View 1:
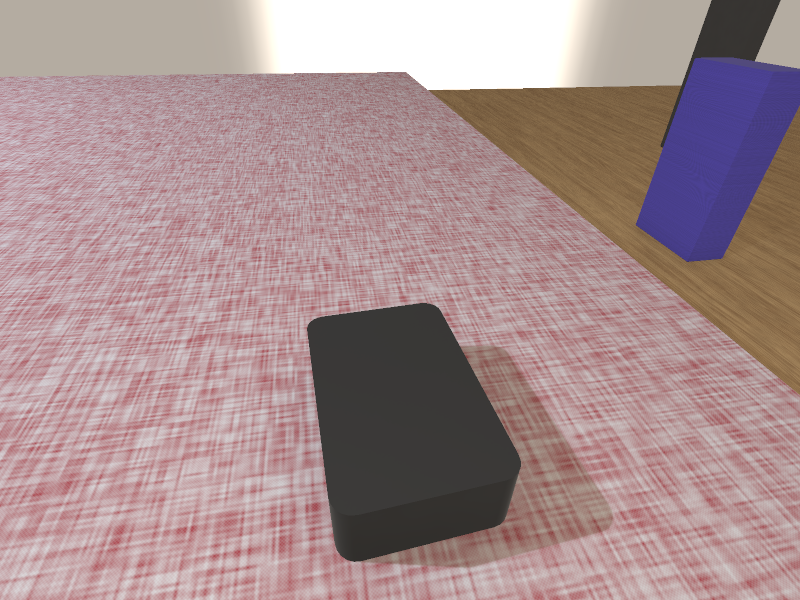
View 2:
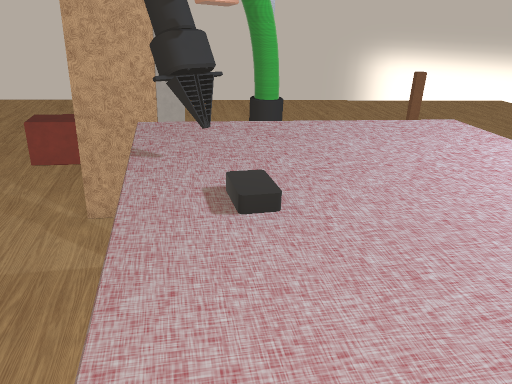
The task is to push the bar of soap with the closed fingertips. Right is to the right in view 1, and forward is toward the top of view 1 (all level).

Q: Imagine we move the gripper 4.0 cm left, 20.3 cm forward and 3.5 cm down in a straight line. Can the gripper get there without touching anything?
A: Yes
